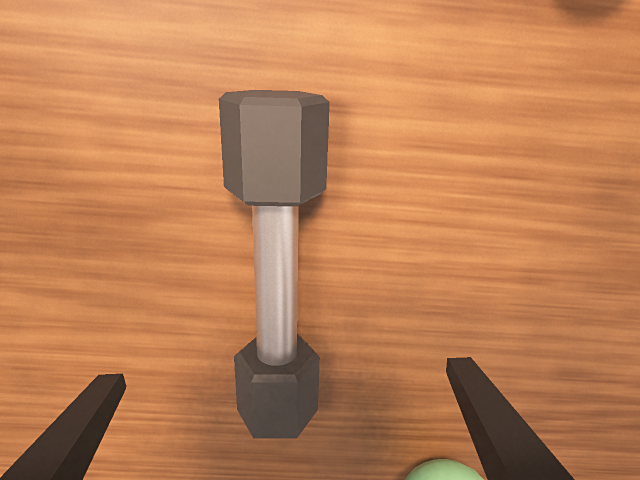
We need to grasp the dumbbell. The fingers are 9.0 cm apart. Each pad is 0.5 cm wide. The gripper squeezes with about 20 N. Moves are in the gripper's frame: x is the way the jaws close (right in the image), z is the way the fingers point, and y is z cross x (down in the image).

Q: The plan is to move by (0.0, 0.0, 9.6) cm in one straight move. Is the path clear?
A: Yes

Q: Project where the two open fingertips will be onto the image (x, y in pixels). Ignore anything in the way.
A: (202, 241) and (388, 233)

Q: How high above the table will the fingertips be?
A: 4.3 cm
